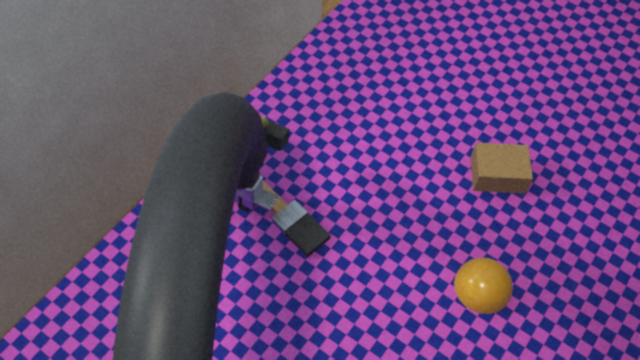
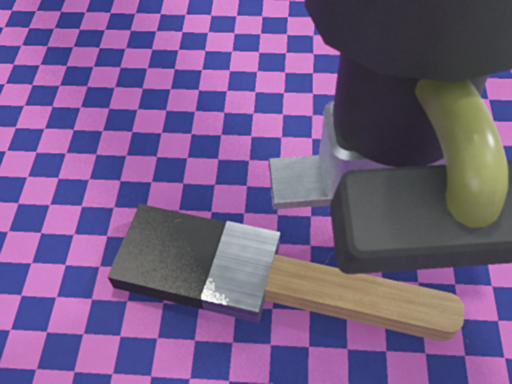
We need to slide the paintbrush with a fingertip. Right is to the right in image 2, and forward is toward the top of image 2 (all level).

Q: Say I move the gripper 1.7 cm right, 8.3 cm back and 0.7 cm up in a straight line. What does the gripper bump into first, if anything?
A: The paintbrush
